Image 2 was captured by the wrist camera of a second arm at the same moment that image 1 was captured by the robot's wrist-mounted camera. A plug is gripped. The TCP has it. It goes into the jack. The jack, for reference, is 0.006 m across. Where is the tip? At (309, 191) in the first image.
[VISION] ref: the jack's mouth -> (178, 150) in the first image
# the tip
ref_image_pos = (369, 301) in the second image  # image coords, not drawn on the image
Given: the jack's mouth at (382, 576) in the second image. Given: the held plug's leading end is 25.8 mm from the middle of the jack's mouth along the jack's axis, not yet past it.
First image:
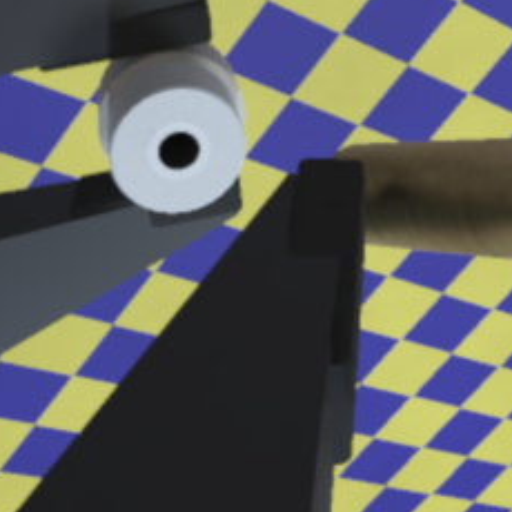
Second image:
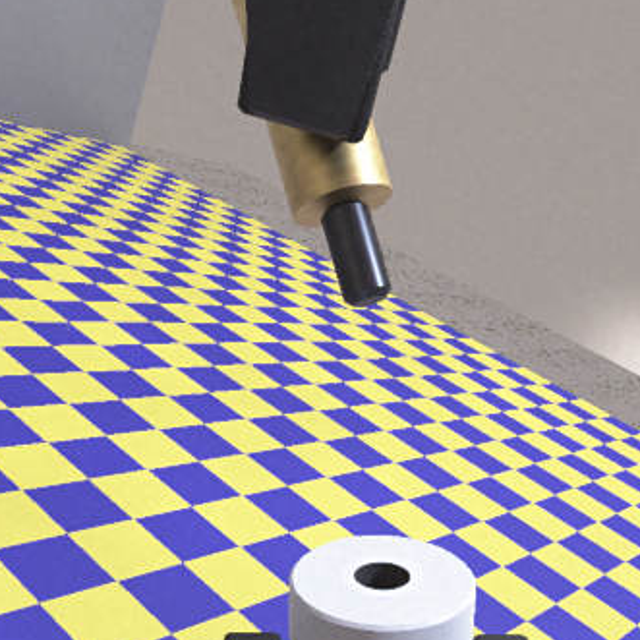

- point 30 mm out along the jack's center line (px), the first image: (198, 247)
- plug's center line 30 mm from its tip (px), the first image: (465, 196)
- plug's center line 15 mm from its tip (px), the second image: (333, 171)
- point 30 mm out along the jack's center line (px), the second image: (390, 288)
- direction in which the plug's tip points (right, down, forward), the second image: [0.27, 0.96, -0.06]
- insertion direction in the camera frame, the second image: [-0.01, 0.93, 0.36]
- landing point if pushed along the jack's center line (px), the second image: (365, 516)
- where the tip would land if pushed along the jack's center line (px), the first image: (275, 119)

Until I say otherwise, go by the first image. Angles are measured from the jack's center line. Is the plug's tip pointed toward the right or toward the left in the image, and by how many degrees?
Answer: Toward the left, 26°

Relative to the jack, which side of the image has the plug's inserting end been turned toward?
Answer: Left

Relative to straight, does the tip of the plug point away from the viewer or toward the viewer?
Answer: away
